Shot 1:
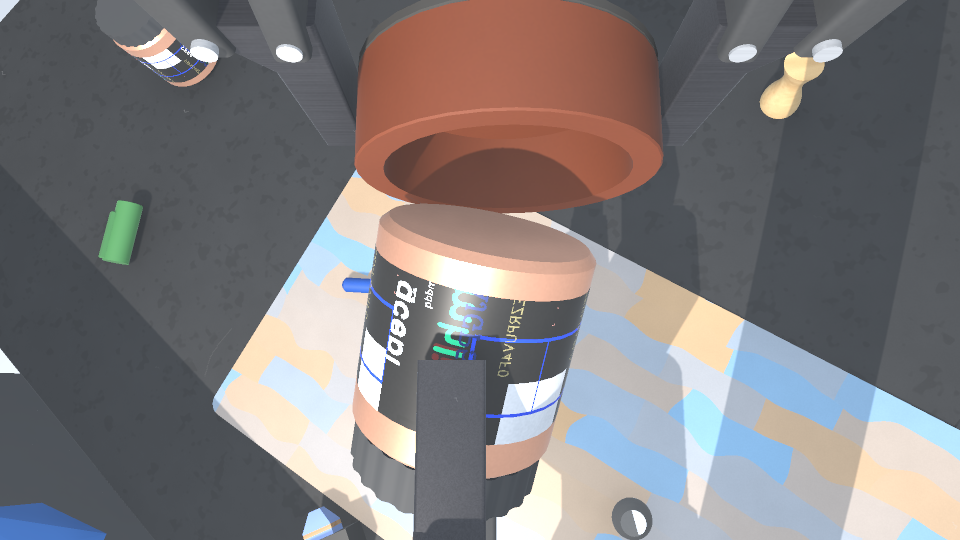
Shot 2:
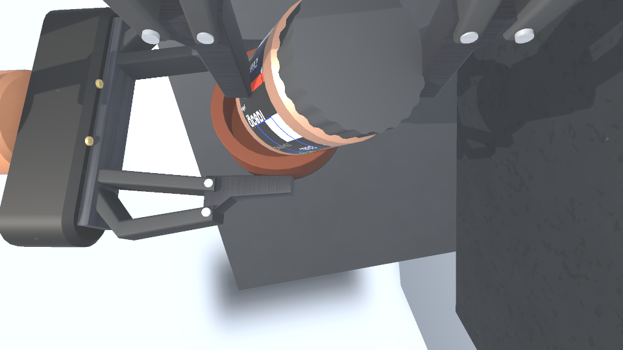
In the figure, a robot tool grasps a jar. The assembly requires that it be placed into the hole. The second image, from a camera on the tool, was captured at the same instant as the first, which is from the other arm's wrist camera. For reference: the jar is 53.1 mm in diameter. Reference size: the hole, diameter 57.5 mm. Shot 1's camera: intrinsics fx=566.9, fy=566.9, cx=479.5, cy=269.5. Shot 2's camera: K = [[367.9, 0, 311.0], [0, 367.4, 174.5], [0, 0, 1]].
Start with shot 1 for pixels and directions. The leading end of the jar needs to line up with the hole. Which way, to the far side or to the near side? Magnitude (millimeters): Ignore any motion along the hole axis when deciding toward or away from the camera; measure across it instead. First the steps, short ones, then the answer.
Shot 1: leading end at (490, 229), hole at (507, 175)
Shot 2: leading end at (289, 100), hole at (278, 103)
Let g be the gap along the axis, d the offset away from shot 1's camera, and s the offset to the right in shot 1
s ≈ -4.1 mm
In shot 1 it looks 12.9 mm out along the axis: 0.95 g + 0.32 d + 0.01 s = 12.9
In shot 2 it looks 5.4 mm across the axis (right is positive): 0.98 d + 0.19 s = 5.4
Solving: g = 11.5 mm, d = 6.3 mm
So: near side, 6.3 mm

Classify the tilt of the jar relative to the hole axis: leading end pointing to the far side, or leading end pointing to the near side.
near side
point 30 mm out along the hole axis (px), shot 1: (508, 302)
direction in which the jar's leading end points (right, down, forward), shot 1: [0.19, -0.94, -0.28]
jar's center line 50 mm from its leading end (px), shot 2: (341, 69)
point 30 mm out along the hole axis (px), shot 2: (272, 72)
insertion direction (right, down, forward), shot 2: [0.01, 0.25, 0.97]
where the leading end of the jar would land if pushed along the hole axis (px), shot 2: (291, 110)
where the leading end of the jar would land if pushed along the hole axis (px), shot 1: (490, 183)
